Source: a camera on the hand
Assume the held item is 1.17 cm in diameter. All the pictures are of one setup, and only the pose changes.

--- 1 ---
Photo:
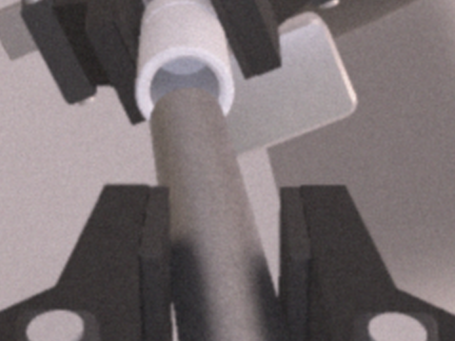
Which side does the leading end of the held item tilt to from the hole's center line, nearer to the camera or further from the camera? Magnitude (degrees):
4.6 degrees nearer
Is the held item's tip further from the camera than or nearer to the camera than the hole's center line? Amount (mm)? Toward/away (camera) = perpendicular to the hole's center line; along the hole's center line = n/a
0.0 mm
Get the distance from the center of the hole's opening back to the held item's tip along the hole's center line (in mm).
8.4

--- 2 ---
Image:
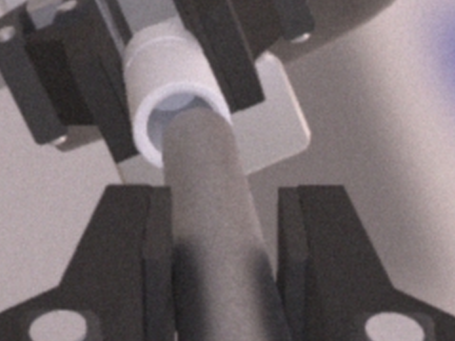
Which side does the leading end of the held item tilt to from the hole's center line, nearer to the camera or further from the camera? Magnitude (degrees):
1.1 degrees further
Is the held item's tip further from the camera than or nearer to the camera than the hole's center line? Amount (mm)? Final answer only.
0.3 mm nearer
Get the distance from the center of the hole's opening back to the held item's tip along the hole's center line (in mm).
5.8

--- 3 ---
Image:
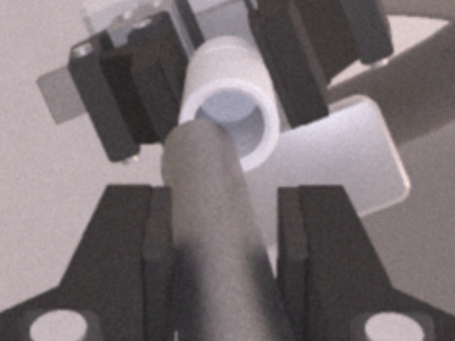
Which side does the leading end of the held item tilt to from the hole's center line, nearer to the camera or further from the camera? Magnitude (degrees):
2.0 degrees nearer
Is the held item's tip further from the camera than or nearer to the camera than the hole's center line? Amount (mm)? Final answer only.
2.6 mm further
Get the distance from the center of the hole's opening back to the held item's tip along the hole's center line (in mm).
3.6

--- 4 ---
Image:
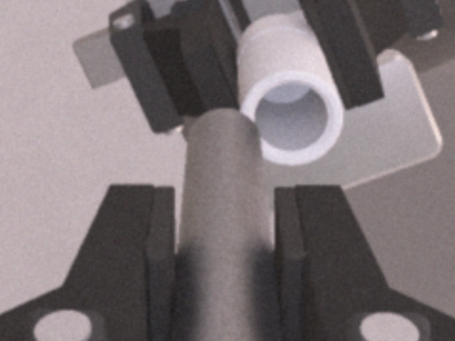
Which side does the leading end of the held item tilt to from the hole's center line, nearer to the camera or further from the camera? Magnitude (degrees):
0.0 degrees
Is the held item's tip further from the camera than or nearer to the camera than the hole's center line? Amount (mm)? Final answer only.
1.4 mm further
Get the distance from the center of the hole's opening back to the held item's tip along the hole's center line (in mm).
1.9

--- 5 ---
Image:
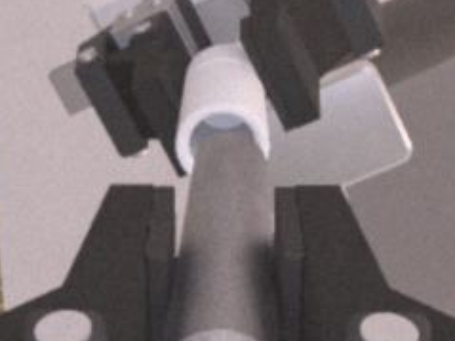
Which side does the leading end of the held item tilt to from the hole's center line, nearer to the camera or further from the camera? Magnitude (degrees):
7.5 degrees further
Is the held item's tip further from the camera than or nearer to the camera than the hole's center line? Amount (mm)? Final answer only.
3.0 mm nearer
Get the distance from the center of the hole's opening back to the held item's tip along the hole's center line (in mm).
12.3

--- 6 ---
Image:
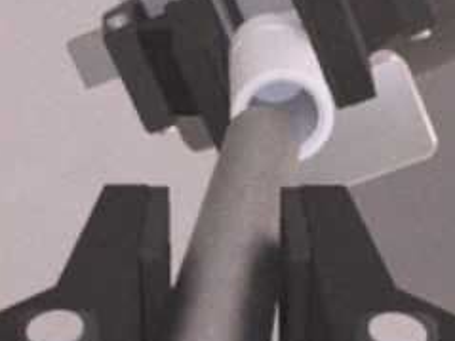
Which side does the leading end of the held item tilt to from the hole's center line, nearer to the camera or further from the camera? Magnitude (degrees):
0.1 degrees nearer
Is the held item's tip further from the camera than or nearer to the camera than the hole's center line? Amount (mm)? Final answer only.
1.5 mm further
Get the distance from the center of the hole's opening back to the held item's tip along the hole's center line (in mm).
2.4
